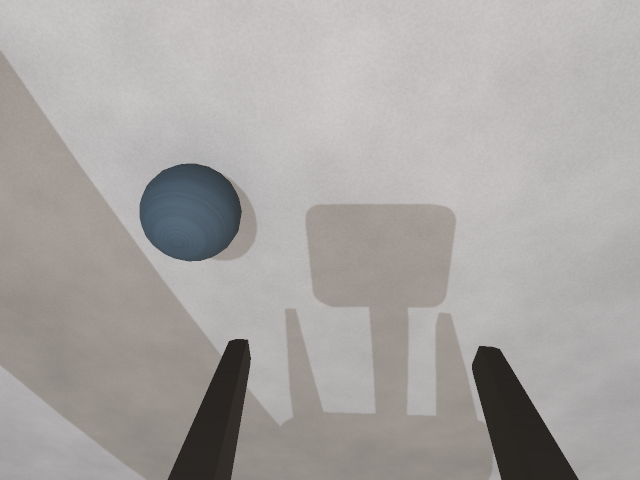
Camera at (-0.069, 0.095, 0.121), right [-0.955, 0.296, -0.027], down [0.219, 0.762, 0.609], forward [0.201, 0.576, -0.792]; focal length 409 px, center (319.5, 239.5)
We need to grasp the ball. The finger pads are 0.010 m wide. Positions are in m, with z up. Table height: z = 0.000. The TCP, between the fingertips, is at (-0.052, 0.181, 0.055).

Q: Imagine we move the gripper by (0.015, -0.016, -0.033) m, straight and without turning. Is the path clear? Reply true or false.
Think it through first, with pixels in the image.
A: Path of the gripper's tip: (361, 352) to (297, 239)
Height above the table: 0.055 m to 0.022 m
After 0.032 m, a finger hits the ball at (198, 246).
Answer: false

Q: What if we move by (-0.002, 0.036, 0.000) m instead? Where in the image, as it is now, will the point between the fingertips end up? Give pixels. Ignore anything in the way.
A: (395, 422)

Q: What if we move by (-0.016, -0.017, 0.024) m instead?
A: (431, 389)
